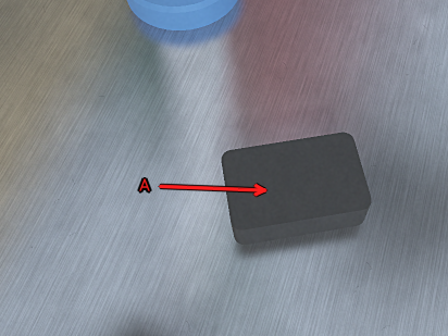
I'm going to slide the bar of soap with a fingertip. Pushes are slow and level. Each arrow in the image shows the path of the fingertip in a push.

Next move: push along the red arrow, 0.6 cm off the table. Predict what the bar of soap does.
It slides along with almost no turn.
